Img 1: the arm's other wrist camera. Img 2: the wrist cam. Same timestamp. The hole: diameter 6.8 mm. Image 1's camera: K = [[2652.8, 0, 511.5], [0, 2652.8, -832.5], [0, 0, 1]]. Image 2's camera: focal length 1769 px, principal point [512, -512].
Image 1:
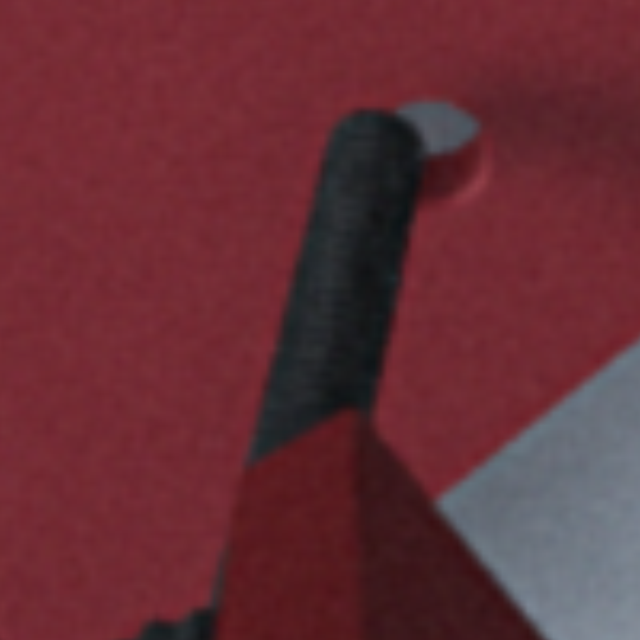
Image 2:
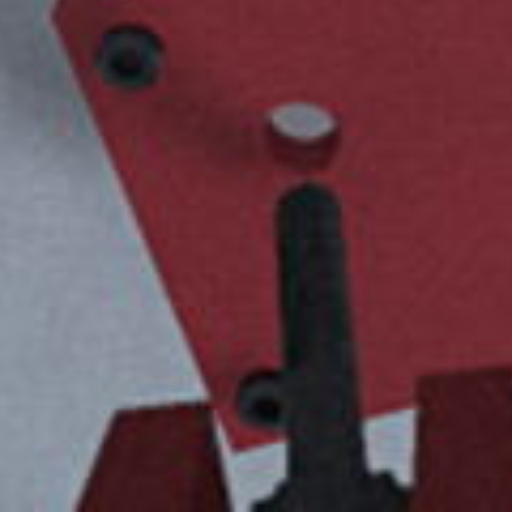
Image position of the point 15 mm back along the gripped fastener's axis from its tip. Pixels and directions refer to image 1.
[332, 345]

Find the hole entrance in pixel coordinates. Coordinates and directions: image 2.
[298, 140]

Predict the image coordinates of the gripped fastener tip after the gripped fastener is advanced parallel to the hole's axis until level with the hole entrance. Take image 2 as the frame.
[312, 181]

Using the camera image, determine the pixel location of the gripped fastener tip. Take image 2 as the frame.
[307, 209]

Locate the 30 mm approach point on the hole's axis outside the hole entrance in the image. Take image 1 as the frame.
[415, 540]

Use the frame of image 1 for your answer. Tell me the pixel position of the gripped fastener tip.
[377, 146]

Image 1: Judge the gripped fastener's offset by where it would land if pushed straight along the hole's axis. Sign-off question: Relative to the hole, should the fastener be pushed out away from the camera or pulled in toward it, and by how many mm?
Out away from the camera, 3.2 mm

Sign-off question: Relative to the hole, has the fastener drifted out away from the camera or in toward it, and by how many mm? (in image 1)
In toward the camera, 3.2 mm

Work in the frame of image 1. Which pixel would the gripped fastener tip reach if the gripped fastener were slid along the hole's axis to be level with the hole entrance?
[380, 106]

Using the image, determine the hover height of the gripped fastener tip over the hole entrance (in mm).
3.8 mm

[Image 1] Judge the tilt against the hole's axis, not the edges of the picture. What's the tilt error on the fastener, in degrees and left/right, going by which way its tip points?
6.6° right

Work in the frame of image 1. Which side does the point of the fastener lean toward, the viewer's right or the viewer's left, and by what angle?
The viewer's right, 6.6°

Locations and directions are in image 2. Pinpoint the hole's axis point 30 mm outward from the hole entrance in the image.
[254, 395]

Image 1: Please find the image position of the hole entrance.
[429, 156]

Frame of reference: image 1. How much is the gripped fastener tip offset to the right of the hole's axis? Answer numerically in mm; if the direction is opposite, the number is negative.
-3.0
